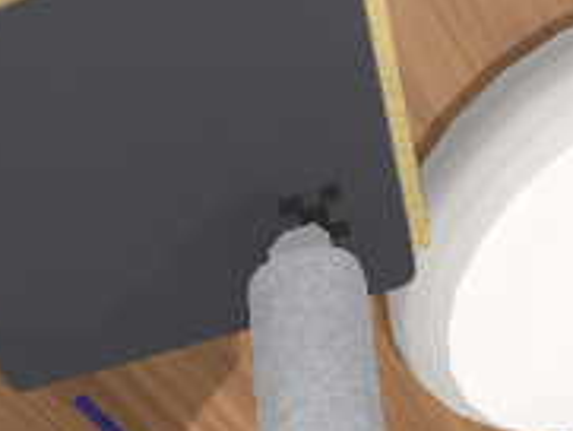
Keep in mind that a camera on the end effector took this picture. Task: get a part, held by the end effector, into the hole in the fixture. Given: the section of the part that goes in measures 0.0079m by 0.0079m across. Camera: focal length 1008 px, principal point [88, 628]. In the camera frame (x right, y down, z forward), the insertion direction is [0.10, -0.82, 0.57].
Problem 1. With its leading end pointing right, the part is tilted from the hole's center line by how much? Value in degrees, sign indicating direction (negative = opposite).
-2
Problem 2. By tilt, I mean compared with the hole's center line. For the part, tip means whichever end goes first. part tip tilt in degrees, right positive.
-2
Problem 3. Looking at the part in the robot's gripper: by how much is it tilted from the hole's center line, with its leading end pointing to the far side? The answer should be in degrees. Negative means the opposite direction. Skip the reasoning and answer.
-16
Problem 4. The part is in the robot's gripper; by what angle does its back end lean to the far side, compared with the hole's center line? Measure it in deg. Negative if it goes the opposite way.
16
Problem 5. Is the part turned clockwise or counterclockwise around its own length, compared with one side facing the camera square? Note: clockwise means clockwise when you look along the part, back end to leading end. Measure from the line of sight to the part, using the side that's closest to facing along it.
counterclockwise
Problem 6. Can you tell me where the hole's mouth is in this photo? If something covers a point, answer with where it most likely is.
[314, 218]
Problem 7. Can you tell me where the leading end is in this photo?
[302, 237]
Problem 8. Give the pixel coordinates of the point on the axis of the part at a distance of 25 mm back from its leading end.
[318, 399]
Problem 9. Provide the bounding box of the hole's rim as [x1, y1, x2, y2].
[278, 184, 348, 250]
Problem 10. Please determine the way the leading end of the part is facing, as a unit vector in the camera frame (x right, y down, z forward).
[0.00, -0.94, 0.34]
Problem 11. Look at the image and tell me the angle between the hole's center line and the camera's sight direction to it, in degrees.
33 deg
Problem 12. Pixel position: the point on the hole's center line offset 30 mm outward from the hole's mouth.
[321, 368]
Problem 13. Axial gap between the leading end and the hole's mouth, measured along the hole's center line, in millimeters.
3.5 mm
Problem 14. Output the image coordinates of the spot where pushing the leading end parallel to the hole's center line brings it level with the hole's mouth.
[302, 221]
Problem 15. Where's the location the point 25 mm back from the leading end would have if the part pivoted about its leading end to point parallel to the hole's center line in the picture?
[307, 362]
